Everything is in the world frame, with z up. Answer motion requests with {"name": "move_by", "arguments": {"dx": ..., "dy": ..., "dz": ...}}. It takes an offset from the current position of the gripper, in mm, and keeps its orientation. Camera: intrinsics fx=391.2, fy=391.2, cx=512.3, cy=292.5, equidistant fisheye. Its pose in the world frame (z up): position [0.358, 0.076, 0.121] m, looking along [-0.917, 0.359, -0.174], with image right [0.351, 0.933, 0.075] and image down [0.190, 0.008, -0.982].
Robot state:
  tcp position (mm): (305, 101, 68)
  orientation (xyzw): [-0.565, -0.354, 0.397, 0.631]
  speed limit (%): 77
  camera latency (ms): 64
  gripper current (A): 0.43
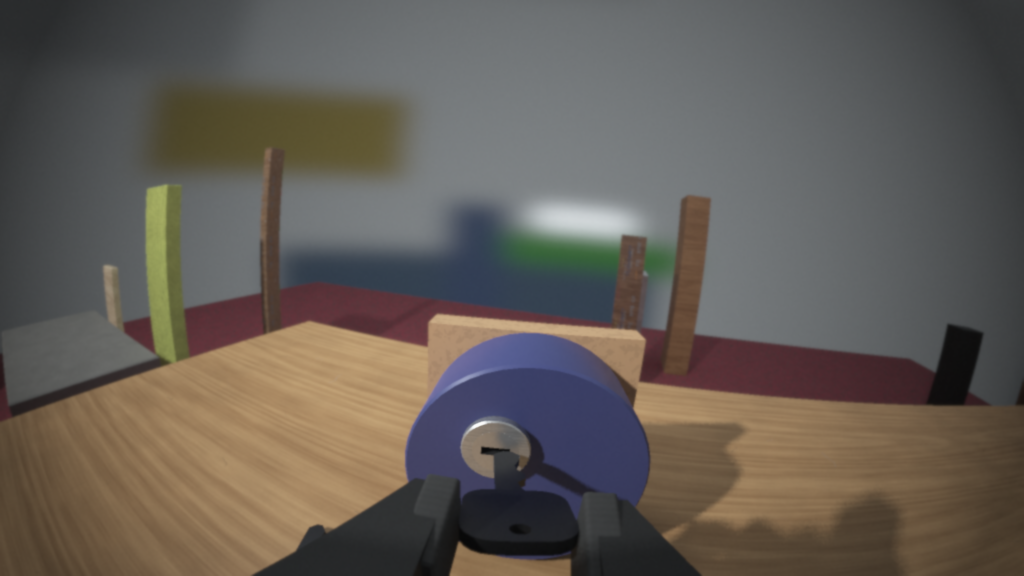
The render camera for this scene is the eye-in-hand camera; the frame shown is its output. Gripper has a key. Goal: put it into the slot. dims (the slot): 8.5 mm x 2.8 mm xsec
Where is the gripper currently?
(305, 101, 68)
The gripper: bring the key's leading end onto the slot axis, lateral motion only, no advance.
{"name": "move_by", "arguments": {"dx": -1, "dy": -3, "dz": -1}}
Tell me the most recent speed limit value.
77%
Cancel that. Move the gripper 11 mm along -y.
{"name": "move_by", "arguments": {"dx": 0, "dy": -11, "dz": 0}}
